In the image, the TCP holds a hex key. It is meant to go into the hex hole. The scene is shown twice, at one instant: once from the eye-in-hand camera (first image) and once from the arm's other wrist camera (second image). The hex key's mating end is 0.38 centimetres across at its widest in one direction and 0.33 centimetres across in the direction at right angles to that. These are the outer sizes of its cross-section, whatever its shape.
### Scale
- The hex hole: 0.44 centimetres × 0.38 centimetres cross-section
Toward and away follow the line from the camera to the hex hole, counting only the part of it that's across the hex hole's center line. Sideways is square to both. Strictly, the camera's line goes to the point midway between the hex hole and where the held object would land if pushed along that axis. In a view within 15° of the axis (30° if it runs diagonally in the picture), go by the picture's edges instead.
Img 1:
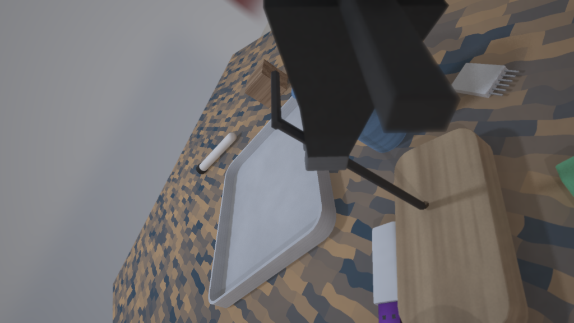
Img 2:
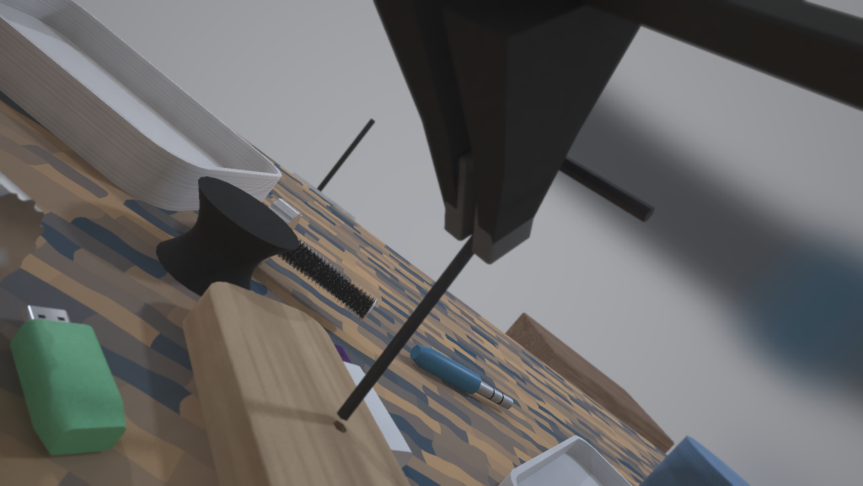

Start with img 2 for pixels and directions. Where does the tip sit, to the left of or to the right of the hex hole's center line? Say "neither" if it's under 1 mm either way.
Left

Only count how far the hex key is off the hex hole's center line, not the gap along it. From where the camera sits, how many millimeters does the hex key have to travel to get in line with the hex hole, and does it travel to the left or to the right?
1 mm, to the right

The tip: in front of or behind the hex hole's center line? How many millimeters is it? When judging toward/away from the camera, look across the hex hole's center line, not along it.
Behind, 1 mm

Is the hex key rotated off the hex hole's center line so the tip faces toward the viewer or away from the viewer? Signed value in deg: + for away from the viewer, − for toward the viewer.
-1

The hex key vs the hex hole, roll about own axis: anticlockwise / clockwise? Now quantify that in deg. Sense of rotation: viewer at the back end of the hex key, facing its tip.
Unclear from this view: somewhere between 2 degrees clockwise and 27 degrees anticlockwise. I'd look again from closer, or from another side.

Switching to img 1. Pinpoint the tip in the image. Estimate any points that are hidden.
(422,206)

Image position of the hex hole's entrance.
(425,204)

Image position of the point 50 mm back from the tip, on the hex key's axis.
(345,161)

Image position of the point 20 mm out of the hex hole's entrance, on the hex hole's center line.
(396,187)

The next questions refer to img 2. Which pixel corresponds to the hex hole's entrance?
(340,426)

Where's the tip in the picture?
(342,416)

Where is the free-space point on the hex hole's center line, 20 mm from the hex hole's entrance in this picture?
(389,367)

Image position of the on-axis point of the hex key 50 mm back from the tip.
(460,260)

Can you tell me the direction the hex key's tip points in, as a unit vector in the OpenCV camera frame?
[-0.60, 0.80, 0.09]

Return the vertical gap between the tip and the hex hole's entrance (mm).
2 mm

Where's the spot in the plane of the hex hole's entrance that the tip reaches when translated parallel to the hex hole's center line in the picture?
(337,421)

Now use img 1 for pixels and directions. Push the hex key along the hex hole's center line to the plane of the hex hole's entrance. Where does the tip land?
(425,208)

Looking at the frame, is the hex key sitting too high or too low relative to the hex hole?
Too low

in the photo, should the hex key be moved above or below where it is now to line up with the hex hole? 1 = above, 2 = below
1
